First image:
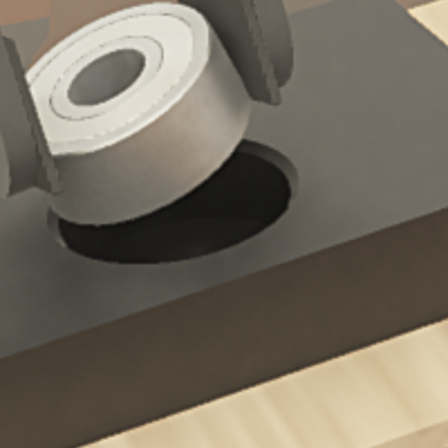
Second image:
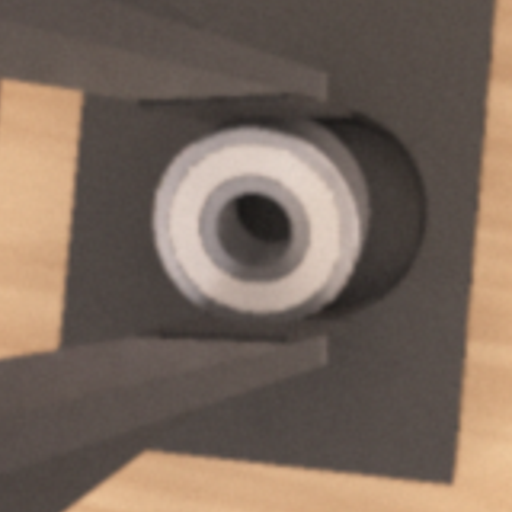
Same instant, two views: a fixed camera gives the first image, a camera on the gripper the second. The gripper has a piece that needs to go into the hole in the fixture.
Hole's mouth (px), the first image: (172, 197)
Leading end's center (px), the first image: (147, 145)
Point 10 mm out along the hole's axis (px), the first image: (158, 119)
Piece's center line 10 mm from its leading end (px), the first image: (107, 78)
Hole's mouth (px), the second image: (320, 211)
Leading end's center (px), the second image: (271, 207)
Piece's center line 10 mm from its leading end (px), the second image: (254, 229)
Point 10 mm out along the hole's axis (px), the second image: (308, 208)
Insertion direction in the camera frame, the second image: [0.12, 0.03, 0.99]
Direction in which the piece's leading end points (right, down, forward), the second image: [0.14, -0.28, 0.95]
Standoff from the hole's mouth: 4.1 mm
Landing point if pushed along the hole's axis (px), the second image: (277, 208)
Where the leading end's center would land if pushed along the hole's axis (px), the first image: (153, 177)

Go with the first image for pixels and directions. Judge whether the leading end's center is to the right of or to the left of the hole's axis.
Left

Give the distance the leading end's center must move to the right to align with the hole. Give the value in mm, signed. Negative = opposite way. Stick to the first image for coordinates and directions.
1.7

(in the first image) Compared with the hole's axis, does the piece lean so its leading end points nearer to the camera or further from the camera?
Further

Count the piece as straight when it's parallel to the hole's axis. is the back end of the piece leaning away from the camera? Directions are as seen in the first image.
no

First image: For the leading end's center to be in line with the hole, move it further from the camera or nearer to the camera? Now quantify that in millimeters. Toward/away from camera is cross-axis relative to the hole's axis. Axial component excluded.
Nearer, 5.6 mm

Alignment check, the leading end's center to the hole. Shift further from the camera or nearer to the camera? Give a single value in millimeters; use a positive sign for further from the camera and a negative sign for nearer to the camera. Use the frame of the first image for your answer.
-5.6

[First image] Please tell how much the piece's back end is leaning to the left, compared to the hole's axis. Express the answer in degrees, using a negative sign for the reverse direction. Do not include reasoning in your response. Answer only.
17

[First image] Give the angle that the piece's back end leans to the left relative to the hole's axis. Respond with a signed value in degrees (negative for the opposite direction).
17

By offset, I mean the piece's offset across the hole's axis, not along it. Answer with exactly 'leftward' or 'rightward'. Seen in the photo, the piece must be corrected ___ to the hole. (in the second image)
rightward
